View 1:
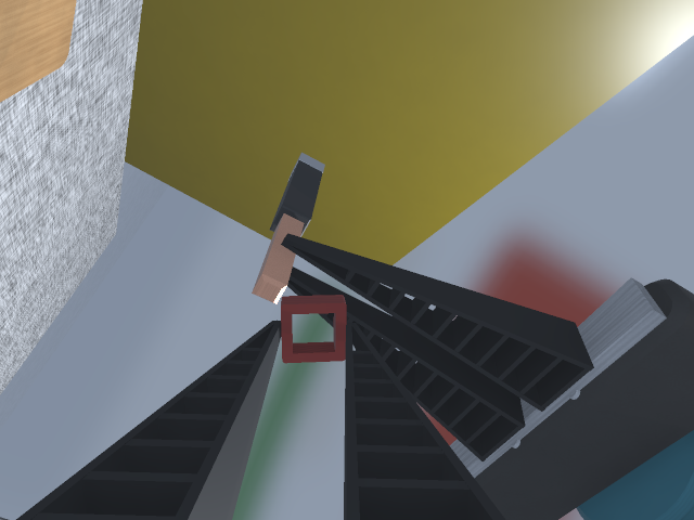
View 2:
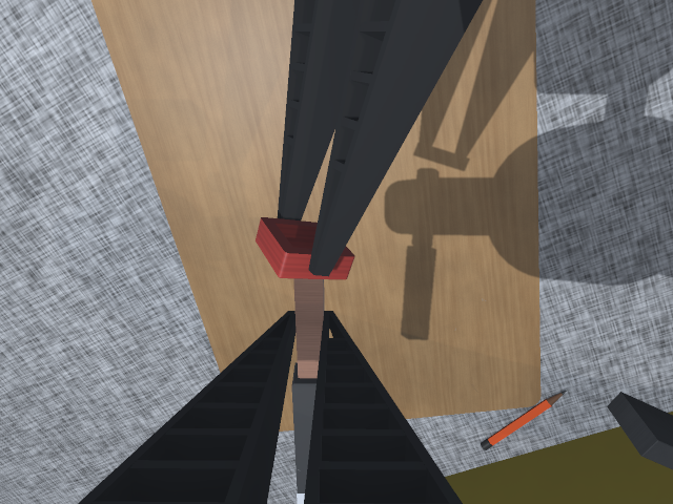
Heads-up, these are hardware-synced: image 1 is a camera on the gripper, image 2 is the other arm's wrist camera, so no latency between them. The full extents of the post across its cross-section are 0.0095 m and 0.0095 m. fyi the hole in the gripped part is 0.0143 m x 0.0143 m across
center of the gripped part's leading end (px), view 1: (313, 323)
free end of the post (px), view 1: (268, 291)
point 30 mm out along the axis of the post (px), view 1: (249, 351)
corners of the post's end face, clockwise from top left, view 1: (263, 280), (281, 288), (273, 302), (256, 294)
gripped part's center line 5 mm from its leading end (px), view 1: (313, 330)
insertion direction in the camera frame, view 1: [0.05, -0.54, 0.84]
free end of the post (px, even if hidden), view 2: (308, 250)
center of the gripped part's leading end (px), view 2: (300, 260)
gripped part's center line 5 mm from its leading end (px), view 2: (304, 244)
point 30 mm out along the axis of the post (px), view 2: (306, 158)
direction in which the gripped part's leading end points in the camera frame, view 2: [-0.29, 0.87, 0.41]
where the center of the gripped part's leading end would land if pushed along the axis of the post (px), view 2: (300, 274)
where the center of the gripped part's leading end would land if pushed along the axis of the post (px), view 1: (314, 315)

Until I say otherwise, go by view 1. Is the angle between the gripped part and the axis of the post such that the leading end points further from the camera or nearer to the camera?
further

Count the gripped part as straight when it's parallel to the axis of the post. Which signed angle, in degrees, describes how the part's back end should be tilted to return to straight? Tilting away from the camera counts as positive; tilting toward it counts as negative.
+16.2°

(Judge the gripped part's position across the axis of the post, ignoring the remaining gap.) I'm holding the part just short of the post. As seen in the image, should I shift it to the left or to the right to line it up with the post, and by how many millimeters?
To the left, 17.4 mm

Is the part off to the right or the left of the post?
It's off to the right.

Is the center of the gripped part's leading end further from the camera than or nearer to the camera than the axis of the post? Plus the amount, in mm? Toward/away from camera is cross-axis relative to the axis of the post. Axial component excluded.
5.6 mm further

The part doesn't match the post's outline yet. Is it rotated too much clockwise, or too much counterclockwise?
It's rotated too much counterclockwise.

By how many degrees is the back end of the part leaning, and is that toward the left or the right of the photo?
5.0°, toward the right.

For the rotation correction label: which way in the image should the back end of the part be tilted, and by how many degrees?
Left, 5.0°

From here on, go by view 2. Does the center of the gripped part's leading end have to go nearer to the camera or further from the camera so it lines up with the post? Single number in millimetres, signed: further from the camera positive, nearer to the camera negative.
18.1

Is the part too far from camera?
No
